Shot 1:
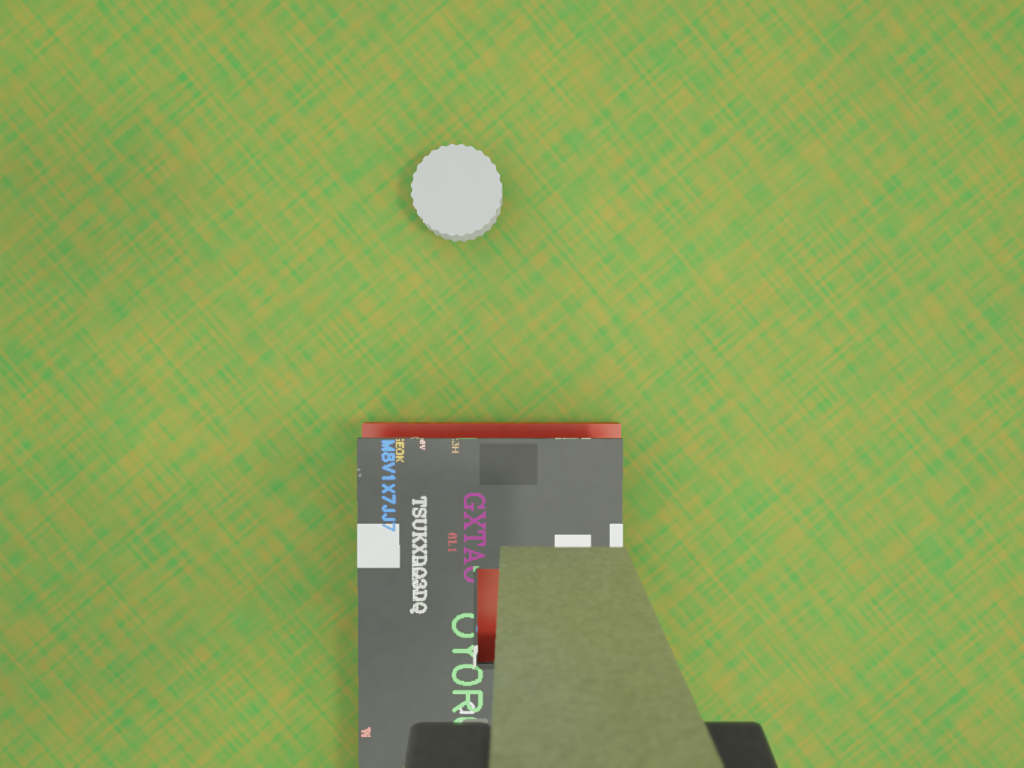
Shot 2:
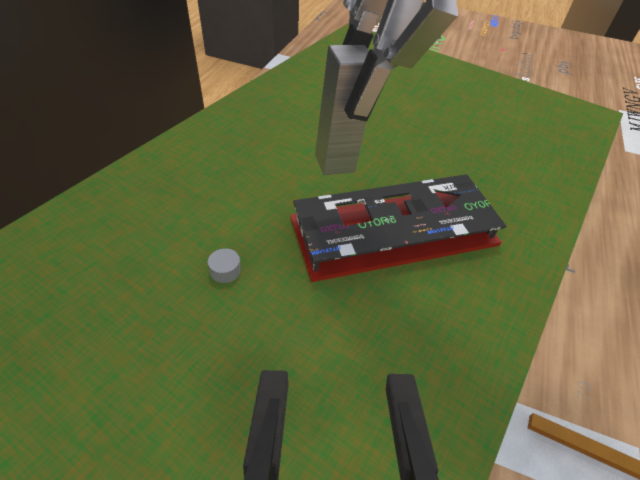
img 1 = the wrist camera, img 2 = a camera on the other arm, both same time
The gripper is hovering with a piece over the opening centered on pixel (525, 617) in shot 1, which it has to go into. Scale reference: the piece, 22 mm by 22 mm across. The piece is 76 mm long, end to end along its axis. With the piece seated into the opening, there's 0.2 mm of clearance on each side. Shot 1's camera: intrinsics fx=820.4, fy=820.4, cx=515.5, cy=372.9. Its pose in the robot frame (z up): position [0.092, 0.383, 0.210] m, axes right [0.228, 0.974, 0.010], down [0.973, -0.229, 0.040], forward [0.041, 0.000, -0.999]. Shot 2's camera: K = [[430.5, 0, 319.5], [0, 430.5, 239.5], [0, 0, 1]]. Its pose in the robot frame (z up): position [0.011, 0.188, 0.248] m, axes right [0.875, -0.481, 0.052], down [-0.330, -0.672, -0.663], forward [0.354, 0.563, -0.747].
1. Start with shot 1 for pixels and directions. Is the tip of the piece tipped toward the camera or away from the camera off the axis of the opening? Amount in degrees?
Toward, 3°

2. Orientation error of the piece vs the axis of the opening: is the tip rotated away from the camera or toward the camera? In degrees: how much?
Toward, 3°

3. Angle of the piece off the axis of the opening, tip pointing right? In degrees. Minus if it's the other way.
+1

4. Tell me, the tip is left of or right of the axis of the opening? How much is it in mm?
Right, 7.6 mm

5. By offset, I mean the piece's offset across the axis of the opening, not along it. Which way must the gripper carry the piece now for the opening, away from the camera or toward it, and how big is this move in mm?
Away from the camera, 16.4 mm.

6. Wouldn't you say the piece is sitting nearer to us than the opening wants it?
Yes
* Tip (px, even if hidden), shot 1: (562, 605)
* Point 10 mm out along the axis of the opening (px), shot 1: (526, 633)
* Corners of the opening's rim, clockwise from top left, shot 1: (477, 570), (574, 569), (573, 665), (477, 665)
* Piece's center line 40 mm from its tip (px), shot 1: (580, 722)
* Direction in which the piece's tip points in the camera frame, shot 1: [0.00, -0.10, 1.00]
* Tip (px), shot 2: (334, 164)
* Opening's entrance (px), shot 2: (354, 212)
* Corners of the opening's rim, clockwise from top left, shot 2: (335, 204), (363, 199), (373, 220), (344, 225)
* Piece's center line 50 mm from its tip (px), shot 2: (345, 96)
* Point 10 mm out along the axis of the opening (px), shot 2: (355, 202)
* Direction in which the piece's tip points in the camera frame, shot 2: [-0.11, 0.67, 0.74]
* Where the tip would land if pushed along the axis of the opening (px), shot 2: (330, 210)
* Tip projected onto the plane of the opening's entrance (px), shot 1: (549, 544)

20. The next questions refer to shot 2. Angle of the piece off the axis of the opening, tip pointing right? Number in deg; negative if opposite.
-3

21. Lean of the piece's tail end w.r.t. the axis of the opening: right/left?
Right
